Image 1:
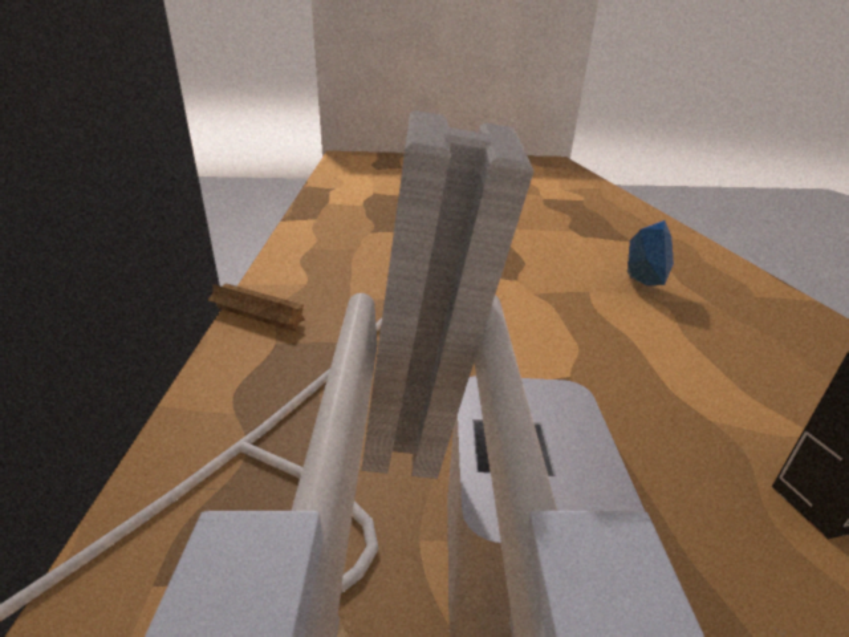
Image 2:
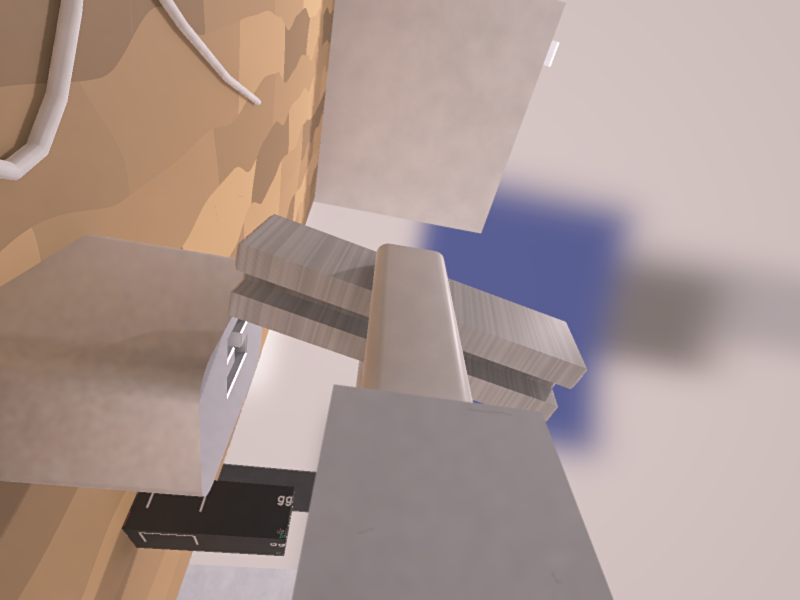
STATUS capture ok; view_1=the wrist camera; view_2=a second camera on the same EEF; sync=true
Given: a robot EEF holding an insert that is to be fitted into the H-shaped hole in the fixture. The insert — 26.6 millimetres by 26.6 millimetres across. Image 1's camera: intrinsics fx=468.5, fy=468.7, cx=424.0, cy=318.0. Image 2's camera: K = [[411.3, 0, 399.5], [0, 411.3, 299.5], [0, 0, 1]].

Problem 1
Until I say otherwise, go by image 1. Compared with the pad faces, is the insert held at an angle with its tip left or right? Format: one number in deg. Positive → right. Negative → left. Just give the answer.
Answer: -9
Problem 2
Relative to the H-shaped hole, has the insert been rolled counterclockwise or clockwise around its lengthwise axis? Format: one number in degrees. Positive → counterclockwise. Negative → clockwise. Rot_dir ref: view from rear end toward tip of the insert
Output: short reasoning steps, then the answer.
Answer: Across its tip, its midline runs from [368, 441] to [433, 448]
Matched to the H-shaped hole, that would run from [368, 440] to [433, 449]
So it's rolled about 2° counterclockwise
So: +2
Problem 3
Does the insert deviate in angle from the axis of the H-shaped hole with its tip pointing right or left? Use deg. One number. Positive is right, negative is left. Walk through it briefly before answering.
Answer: Tip at [401, 445]
50 mm back along its center line: [422, 344]
If it were straight, that would be at [402, 328]
The difference has a component of 23.3 px right
At about 3.19 px/mm, that's 23.3 / 3.19 = 7.3 mm
Its rear end leans asin(7.3 / 50) = 8° that way, so its tip points left
So: -8
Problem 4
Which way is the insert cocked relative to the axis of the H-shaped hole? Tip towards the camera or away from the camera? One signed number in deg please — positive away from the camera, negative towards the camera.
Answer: +8
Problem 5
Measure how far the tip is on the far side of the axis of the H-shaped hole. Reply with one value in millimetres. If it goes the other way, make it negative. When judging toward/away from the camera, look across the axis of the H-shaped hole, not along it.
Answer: -11.3
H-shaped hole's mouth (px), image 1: [511, 445]
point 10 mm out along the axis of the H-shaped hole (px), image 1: [514, 426]
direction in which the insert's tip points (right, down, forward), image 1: [-0.16, 0.78, 0.61]
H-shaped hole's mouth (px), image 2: [238, 347]
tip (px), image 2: [248, 261]
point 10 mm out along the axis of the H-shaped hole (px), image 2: [264, 350]
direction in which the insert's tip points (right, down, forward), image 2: [-0.94, -0.34, -0.09]
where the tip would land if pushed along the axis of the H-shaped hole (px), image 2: [234, 259]
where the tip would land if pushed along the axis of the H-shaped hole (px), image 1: [401, 454]
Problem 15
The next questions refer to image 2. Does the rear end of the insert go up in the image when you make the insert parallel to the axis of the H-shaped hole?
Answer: yes
